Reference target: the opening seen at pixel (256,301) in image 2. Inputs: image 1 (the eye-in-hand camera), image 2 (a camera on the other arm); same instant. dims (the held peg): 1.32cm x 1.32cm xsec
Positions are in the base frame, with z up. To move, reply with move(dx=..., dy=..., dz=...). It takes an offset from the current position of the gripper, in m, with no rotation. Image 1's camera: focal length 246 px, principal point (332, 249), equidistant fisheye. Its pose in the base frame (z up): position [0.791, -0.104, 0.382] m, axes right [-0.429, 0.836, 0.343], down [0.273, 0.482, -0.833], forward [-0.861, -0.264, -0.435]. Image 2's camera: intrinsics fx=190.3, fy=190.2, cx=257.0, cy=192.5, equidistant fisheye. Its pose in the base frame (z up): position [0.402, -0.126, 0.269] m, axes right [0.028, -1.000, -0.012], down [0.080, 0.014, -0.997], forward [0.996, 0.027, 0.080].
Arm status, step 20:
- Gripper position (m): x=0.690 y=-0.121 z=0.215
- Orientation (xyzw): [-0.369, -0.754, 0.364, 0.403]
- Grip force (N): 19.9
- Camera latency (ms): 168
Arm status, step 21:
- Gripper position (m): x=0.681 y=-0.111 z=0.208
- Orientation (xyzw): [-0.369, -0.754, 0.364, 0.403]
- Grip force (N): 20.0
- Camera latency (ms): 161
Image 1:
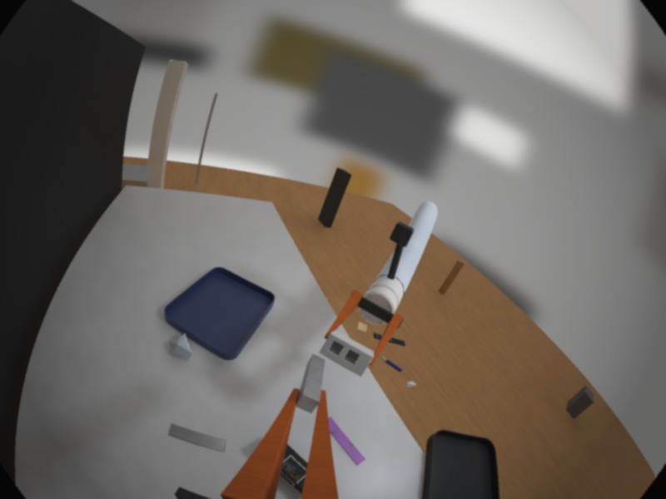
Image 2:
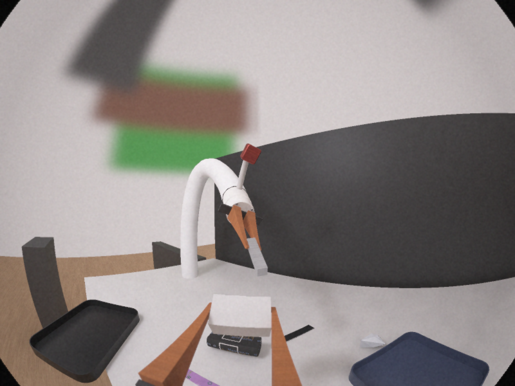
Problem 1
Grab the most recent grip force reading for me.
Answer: 20.0 N
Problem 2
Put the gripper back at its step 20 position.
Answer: move(dx=0.009, dy=-0.010, dz=0.007)
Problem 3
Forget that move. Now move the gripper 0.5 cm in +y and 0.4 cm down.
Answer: move(dx=0.000, dy=0.005, dz=-0.004)
